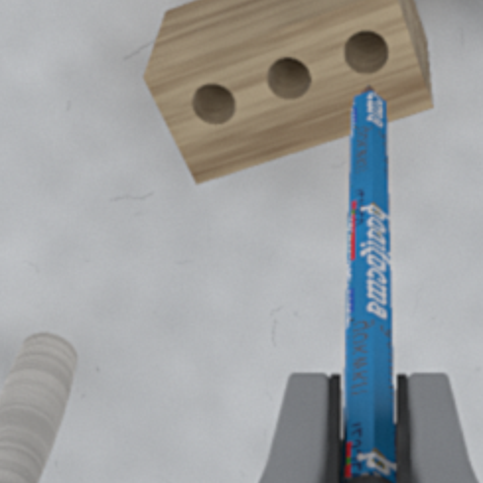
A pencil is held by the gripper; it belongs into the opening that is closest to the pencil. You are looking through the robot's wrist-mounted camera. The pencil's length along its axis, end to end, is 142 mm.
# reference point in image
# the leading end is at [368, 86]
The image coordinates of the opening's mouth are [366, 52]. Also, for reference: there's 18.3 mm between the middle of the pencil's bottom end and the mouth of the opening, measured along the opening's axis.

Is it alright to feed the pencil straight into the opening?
Yes. It's lined up and straight, so slide it straight in.

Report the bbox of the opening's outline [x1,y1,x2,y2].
[343, 30, 388, 74]

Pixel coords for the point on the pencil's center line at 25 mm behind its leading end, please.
[368, 139]

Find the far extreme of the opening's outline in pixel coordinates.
[366, 74]

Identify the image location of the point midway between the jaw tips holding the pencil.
[368, 412]

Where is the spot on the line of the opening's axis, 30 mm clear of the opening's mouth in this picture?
[365, 111]

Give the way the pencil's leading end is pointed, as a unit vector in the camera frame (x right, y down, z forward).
[0.00, -0.66, 0.75]

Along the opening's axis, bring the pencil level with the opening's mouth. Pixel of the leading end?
[368, 52]

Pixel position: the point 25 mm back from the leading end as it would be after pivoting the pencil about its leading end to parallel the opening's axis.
[368, 139]

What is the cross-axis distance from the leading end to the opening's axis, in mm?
1
